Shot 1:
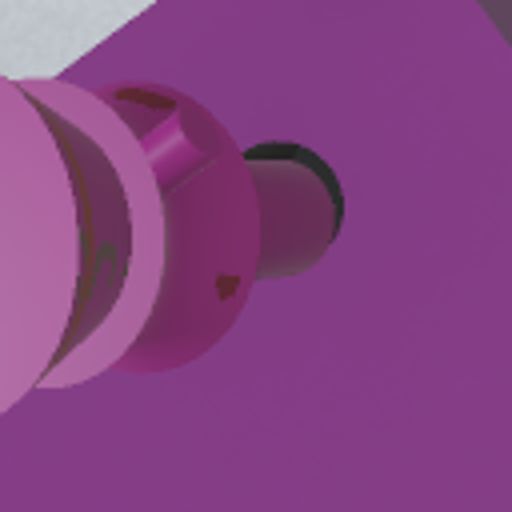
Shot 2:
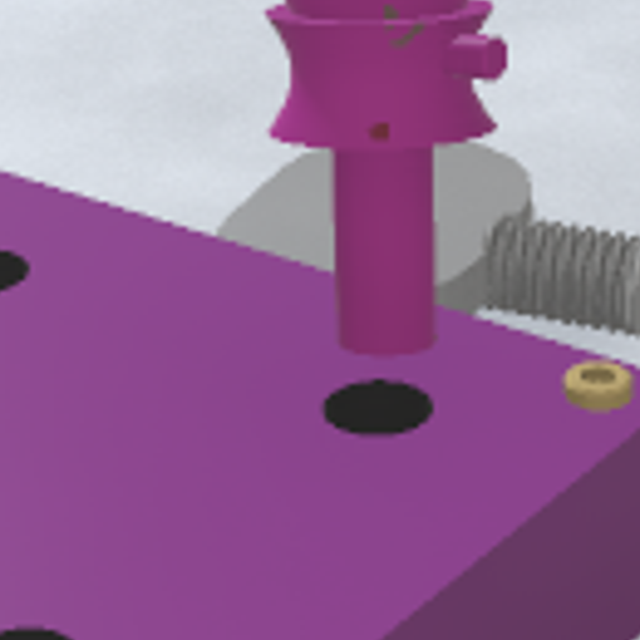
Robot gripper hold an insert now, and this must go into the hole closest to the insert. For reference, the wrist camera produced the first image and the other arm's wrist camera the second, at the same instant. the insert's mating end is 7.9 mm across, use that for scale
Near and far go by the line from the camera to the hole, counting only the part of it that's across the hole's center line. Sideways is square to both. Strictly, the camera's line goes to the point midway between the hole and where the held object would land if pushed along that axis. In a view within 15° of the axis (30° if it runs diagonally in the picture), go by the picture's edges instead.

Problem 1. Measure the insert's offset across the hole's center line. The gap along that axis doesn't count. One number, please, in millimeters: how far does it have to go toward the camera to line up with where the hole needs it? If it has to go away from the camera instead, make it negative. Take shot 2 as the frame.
-2.3 mm

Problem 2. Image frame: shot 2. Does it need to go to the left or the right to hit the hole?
left

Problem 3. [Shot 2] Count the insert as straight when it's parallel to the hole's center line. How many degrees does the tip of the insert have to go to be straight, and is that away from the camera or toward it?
14°, away from the camera

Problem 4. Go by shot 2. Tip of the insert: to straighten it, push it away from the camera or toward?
Away
